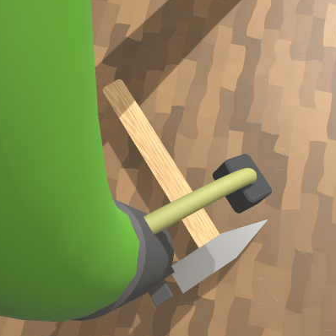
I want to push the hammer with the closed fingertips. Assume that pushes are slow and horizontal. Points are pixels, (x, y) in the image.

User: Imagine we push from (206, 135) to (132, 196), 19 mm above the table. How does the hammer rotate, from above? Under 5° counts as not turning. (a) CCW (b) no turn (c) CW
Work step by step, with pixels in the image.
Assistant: In the image, it goes mostly left.
The center of mass is at (207, 243).
The push's line passes above the center of mass.
Pushing left, above the center of mass, turns it counterclockwise.
Answer: a
